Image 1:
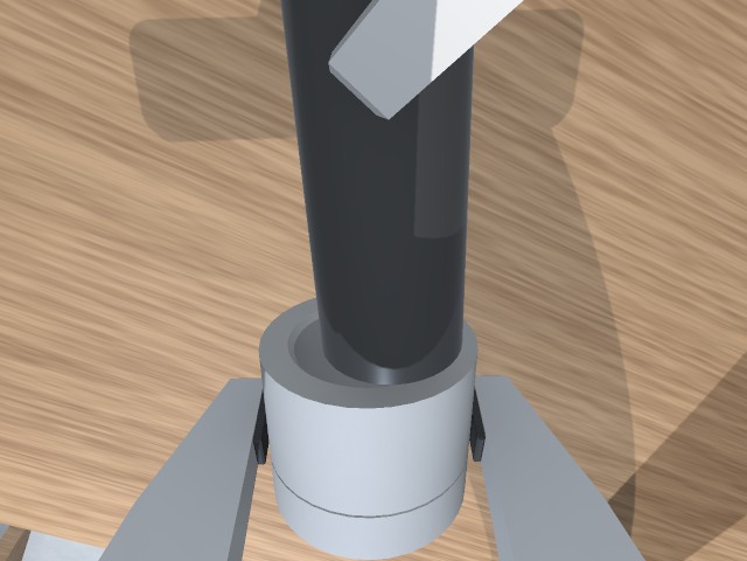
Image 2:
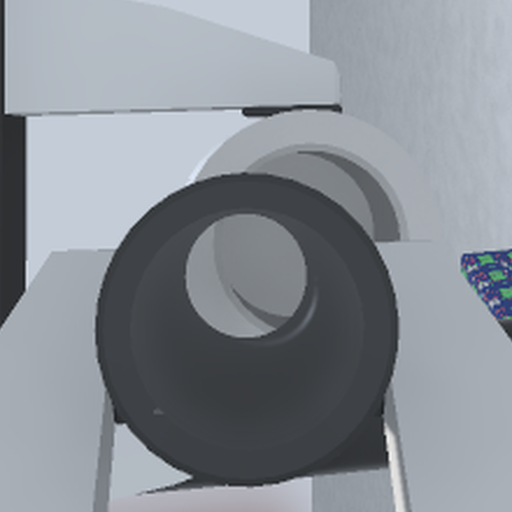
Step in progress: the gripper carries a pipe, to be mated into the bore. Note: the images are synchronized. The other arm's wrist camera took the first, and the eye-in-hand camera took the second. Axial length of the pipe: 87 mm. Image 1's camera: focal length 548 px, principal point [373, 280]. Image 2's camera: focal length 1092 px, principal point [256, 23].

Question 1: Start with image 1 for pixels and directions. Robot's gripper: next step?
Swing the pipe's back end 3° to the right and 4° further from the camera, pivoting on its leading end. Move the pipe 4.6 mm to the left and 11.8 mm further from the camera. Then guide it straight in.
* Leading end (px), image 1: [391, 338]
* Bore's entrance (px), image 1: [368, 338]
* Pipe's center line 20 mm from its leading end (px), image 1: [387, 240]
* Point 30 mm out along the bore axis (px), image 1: [367, 200]
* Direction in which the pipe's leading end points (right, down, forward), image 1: [0.05, 0.86, 0.50]
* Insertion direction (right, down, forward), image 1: [0.00, 0.90, 0.44]
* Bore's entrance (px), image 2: [311, 242]
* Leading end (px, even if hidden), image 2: [246, 275]
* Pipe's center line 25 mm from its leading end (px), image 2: [246, 284]
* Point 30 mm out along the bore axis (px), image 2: [340, 256]
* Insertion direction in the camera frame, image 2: [-0.08, 0.13, 0.99]
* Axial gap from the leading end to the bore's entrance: 7.5 mm
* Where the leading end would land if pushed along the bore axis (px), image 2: [242, 270]
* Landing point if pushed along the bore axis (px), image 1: [391, 371]

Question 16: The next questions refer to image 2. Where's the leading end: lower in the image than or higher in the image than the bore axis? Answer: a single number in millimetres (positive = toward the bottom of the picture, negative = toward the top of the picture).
+4.6

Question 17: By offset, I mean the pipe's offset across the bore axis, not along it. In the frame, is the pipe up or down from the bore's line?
It's down from the line in the frame.
